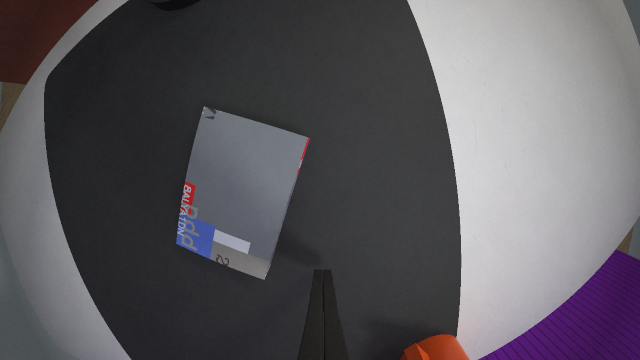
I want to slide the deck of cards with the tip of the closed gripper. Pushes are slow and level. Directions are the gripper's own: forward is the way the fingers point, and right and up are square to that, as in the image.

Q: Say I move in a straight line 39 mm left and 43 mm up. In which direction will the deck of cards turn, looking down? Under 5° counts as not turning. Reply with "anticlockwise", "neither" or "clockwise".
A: neither

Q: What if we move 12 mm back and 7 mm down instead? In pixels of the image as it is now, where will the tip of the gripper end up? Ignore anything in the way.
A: [322, 291]

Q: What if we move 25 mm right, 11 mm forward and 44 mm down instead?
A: [353, 311]
